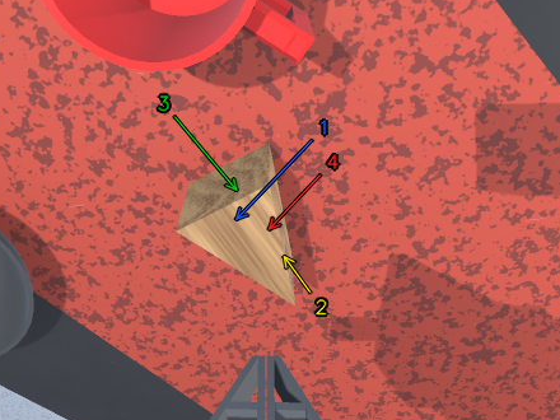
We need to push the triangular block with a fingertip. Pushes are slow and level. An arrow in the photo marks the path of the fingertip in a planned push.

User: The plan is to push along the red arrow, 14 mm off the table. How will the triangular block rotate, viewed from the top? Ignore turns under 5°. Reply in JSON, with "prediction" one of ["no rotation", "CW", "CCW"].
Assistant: {"prediction": "CW"}
